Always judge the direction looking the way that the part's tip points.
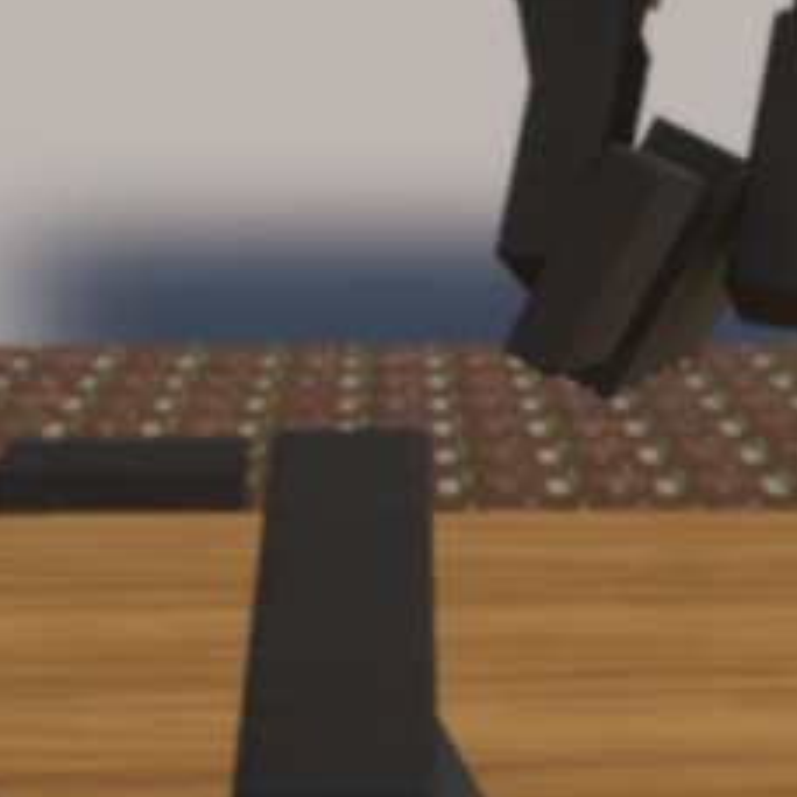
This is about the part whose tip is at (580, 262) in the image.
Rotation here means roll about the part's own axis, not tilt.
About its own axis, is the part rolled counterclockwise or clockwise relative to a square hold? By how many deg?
21 deg counterclockwise

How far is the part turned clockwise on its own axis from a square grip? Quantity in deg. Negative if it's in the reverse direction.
-21
